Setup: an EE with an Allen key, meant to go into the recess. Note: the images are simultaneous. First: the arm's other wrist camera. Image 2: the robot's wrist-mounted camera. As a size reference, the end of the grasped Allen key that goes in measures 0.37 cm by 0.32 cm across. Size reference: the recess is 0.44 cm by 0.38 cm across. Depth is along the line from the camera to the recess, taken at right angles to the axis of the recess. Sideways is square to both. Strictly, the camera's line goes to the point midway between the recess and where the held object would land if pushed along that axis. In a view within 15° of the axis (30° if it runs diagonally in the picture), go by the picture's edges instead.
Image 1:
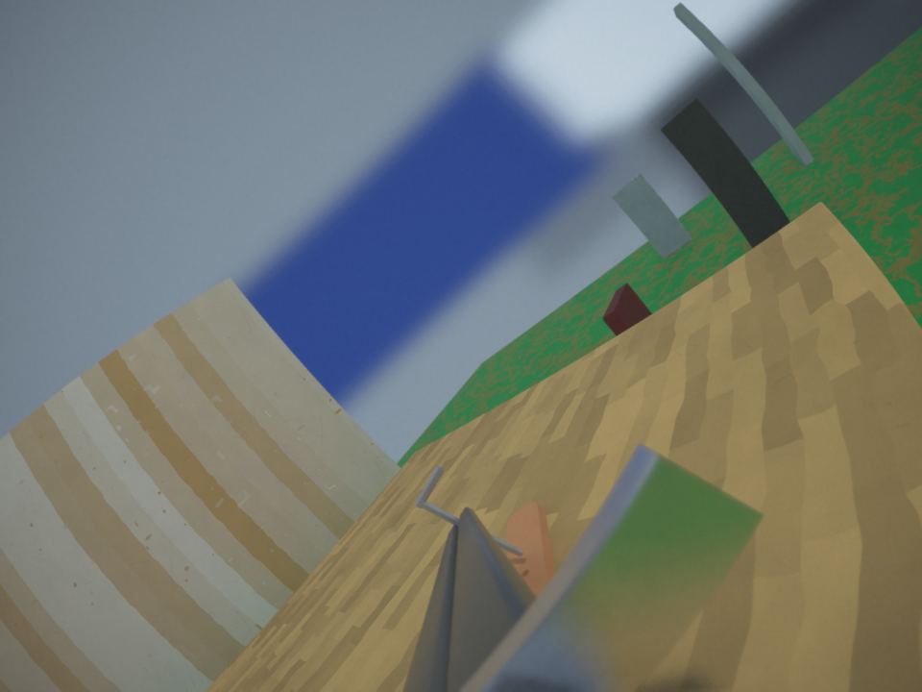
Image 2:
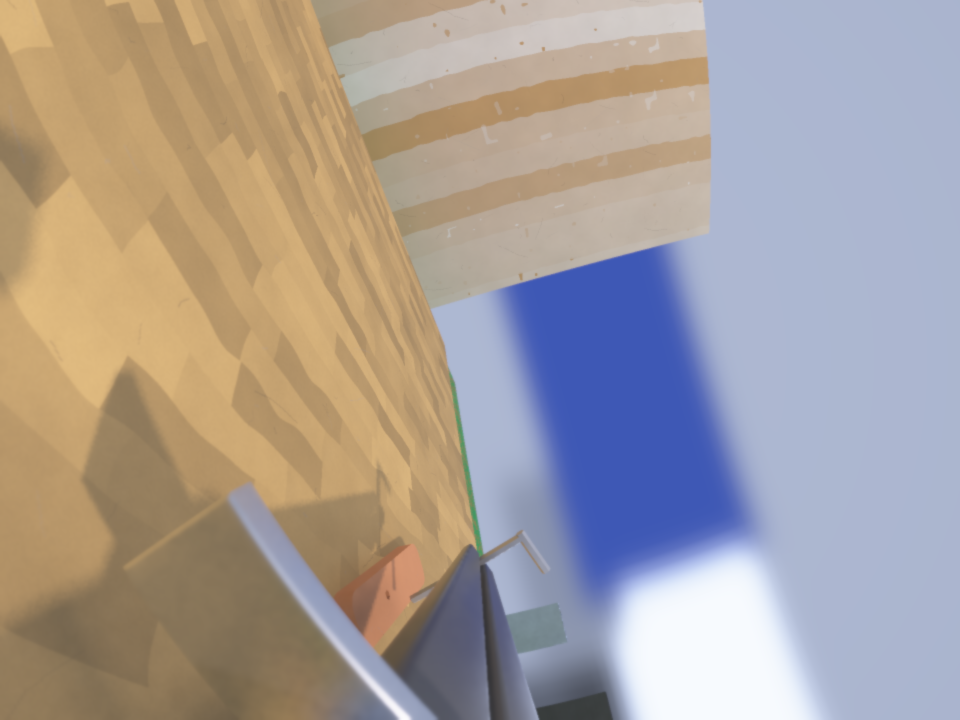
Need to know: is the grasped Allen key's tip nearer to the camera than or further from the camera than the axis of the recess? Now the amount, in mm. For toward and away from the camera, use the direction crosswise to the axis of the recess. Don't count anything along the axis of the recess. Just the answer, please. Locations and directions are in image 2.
4.4 mm further

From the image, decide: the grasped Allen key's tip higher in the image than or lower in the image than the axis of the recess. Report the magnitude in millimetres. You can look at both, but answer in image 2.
3.5 mm lower

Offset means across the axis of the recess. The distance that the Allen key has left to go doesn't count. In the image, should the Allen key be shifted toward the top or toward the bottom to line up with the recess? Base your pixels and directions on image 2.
Toward the top

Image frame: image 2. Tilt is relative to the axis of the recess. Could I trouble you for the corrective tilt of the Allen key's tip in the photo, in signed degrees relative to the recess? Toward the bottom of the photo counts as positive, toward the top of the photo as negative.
-17°

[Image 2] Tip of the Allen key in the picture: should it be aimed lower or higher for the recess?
higher

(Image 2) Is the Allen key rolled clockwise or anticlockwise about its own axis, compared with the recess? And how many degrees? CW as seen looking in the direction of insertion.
Unclear from this view: somewhere between 0° and 38° anticlockwise. I'd look again from closer, or from another side.
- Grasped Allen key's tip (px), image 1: x=521, y=553
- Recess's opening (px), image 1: x=525, y=573
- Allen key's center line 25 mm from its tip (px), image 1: x=472, y=529
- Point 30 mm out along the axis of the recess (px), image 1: x=479, y=532
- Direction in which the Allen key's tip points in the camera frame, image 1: [0.87, 0.50, 0.00]
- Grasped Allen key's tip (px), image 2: x=411, y=599
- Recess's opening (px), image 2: x=387, y=594
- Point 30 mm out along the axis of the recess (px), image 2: x=462, y=580
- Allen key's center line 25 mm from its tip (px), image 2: x=465, y=569
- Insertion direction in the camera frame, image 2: [-0.96, 0.27, 0.06]
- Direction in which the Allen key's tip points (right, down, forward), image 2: [-0.84, 0.55, 0.00]
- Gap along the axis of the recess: 7.7 mm
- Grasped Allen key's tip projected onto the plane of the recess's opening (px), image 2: x=393, y=602
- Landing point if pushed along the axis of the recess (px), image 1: x=532, y=563

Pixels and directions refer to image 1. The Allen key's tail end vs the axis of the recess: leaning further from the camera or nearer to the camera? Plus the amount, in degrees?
8° further
